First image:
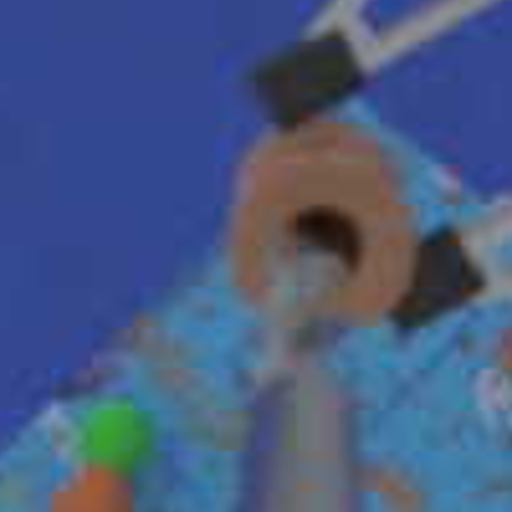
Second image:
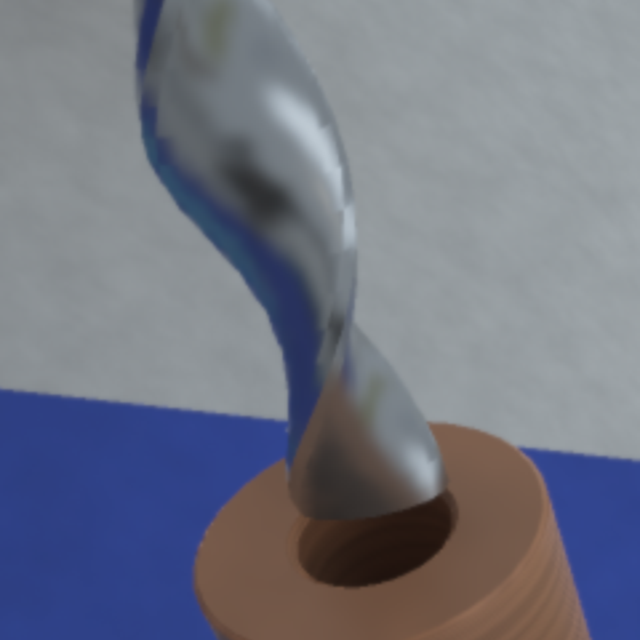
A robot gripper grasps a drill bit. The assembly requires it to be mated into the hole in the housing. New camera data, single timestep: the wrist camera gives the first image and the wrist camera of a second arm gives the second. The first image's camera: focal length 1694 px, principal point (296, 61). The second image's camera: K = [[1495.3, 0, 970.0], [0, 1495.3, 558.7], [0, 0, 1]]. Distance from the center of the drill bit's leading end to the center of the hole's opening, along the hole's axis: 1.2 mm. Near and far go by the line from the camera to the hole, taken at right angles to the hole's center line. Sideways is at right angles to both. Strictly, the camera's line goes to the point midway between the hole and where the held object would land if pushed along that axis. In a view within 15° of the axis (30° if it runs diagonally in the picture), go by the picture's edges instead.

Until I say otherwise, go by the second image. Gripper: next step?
Shift the drill bit 0.9 mm left and 2.0 mm to the near side. Then push it straight in.
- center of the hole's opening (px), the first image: (321, 248)
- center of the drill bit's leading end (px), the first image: (307, 260)
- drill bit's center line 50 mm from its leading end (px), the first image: (304, 377)
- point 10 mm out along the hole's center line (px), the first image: (323, 269)
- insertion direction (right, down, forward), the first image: [0.00, -0.14, 0.99]
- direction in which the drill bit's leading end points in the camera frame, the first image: [0.01, -0.12, 0.99]
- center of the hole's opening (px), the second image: (373, 528)
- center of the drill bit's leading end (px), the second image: (374, 495)
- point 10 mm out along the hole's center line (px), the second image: (328, 418)
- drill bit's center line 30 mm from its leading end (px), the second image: (232, 108)
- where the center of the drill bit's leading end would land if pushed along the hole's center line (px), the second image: (379, 507)
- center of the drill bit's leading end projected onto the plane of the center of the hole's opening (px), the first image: (307, 257)
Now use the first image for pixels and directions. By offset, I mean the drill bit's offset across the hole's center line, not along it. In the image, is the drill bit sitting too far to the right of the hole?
No
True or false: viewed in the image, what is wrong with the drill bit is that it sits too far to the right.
False
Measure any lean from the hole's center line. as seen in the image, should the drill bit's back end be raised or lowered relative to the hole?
it should be lowered.
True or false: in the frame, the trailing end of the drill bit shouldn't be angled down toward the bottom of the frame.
False
